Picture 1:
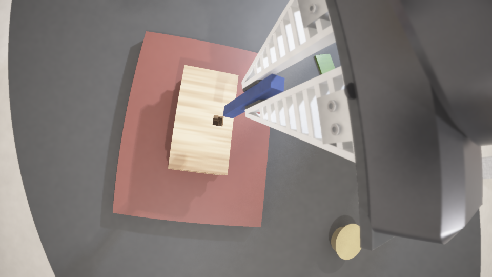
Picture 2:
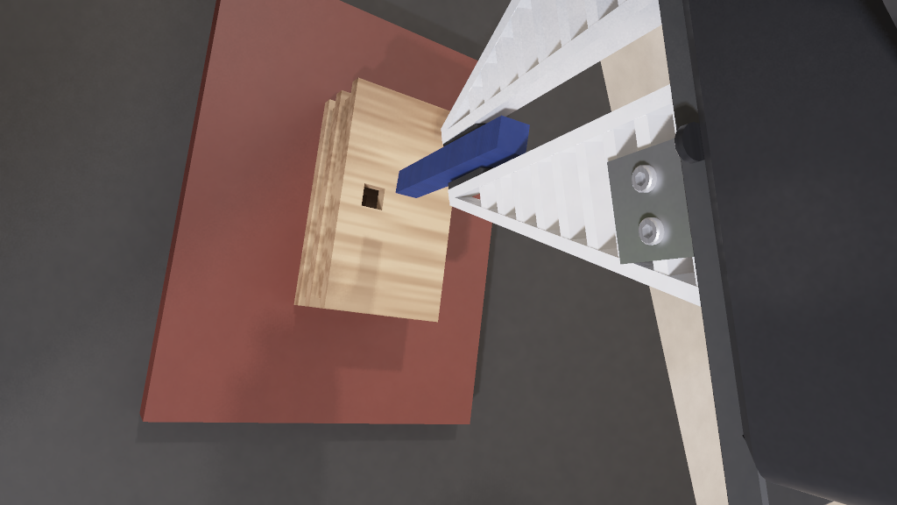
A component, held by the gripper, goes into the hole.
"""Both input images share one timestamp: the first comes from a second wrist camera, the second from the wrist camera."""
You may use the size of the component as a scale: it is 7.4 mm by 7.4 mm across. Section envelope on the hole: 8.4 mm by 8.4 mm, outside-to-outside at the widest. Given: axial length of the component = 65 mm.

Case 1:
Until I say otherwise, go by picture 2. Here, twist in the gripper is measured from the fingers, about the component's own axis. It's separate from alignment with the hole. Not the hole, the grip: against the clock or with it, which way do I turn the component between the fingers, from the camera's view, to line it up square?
against
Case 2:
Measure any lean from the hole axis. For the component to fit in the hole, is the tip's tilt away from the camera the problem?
Yes
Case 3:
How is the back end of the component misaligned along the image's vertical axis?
Tilted up
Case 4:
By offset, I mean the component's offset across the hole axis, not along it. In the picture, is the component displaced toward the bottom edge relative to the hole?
No
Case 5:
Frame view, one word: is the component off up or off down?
up
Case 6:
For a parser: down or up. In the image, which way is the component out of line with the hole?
up
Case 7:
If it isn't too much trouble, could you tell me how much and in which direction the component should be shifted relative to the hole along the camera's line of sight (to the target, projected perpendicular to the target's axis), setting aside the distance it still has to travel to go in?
1.3 mm away from the camera
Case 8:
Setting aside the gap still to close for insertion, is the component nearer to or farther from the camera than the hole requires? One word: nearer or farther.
nearer
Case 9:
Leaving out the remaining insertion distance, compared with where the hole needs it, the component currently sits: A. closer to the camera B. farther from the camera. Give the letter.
A
